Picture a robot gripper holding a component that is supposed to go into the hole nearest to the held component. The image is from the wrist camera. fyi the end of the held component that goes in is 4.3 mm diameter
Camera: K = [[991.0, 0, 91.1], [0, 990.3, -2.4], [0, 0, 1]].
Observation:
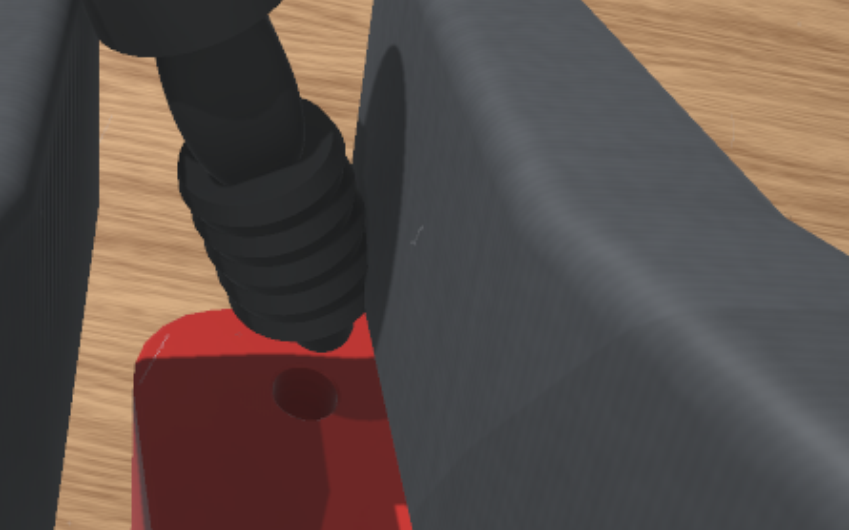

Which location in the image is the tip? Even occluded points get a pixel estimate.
[323, 328]

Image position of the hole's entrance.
[305, 391]

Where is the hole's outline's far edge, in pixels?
[308, 366]

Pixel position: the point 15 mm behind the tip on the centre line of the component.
[261, 168]

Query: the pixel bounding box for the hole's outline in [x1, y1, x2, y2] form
[272, 365, 337, 418]

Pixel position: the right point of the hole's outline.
[337, 398]

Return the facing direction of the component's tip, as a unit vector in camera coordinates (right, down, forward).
[0.36, 0.80, 0.48]

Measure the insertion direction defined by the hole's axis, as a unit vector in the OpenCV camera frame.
[0.01, 0.88, 0.48]

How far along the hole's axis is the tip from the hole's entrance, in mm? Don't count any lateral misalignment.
10 mm

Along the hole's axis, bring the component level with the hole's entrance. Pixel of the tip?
[309, 428]

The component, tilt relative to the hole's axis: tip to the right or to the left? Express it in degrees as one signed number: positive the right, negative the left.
18.7

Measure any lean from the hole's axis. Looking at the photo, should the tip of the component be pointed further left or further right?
It should be pointed further left.

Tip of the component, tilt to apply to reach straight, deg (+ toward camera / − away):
8.7°

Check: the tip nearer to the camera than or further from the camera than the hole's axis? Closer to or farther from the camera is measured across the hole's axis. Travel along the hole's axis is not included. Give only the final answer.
Nearer

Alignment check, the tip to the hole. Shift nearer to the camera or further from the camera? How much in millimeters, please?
3 mm further
